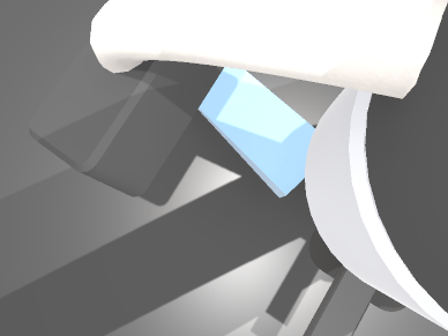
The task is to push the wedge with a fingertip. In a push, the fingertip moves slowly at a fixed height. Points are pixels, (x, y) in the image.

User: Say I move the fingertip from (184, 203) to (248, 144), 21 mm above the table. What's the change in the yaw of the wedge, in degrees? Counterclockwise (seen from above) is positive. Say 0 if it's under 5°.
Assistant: 0
